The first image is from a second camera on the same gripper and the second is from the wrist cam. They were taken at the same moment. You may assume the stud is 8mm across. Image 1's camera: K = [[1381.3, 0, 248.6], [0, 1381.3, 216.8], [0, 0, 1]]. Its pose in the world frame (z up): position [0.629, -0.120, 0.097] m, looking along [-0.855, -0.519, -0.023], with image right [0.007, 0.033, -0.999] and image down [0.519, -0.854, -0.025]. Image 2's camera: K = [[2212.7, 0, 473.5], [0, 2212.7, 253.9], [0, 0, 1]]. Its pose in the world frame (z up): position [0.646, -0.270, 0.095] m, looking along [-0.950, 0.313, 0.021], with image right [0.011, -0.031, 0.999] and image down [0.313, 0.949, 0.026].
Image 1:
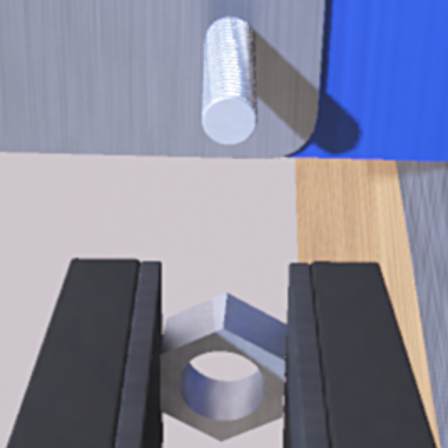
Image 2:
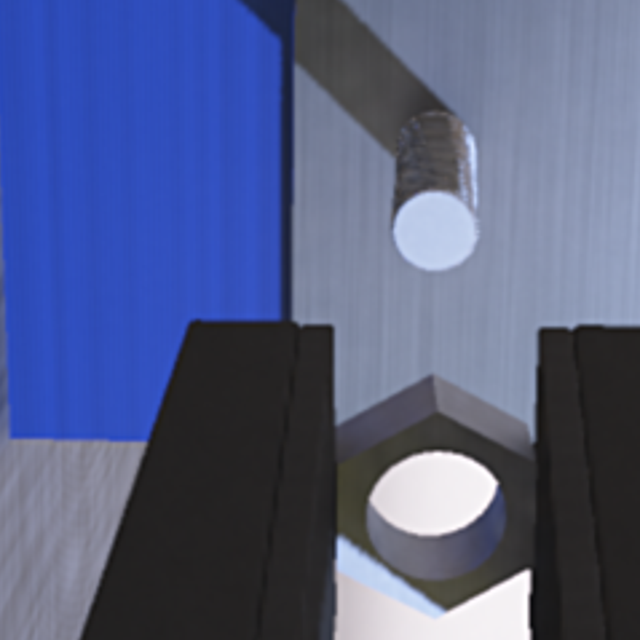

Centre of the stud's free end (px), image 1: [229, 121]
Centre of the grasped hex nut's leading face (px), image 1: [226, 347]
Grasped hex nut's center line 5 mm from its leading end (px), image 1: [223, 376]
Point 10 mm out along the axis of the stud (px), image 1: [229, 155]
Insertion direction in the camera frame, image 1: [-0.01, -0.52, 0.85]
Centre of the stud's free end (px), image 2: [434, 231]
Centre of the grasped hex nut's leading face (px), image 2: [431, 473]
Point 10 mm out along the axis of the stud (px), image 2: [433, 266]
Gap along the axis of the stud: 53.3 mm
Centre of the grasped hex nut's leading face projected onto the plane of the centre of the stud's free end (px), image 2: [435, 233]
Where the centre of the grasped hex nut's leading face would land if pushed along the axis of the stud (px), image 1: [228, 120]
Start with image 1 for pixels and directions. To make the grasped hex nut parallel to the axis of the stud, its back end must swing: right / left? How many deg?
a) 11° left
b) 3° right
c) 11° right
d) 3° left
b
